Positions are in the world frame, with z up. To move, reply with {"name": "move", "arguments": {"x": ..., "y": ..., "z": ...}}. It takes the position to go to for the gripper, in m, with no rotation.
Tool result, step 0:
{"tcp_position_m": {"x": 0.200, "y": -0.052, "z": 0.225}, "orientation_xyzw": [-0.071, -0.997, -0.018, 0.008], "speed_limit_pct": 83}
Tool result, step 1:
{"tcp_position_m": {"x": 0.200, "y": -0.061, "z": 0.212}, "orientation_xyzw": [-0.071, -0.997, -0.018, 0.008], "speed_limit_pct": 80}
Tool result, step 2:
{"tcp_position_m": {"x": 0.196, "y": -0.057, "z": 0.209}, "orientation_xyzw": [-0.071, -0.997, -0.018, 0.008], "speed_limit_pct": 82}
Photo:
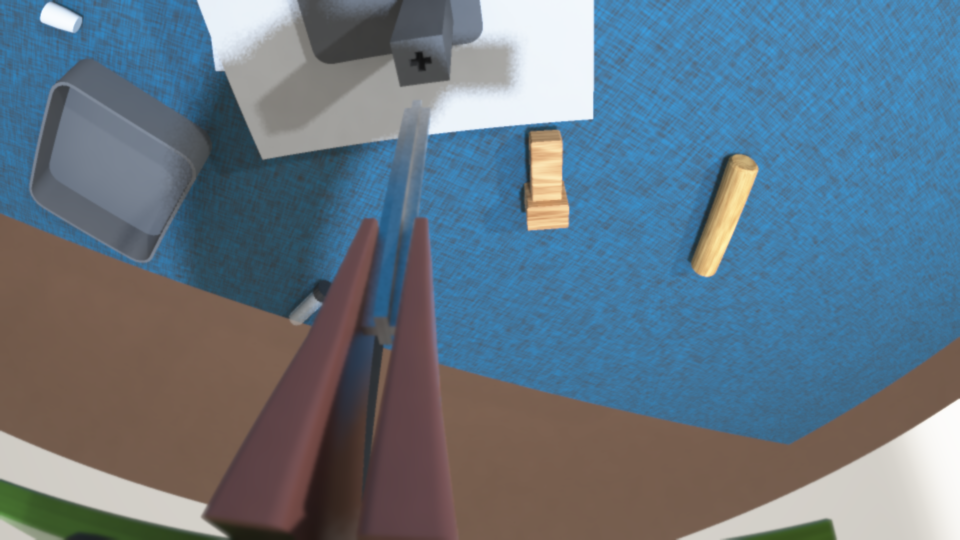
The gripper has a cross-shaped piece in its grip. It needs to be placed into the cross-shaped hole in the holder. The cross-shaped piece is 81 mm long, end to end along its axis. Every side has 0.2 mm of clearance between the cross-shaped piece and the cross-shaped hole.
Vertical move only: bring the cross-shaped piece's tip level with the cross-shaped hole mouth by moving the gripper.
{"name": "move", "arguments": {"x": 0.196, "y": -0.057, "z": 0.168}}
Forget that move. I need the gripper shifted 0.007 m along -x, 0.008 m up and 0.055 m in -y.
{"name": "move", "arguments": {"x": 0.189, "y": -0.112, "z": 0.217}}
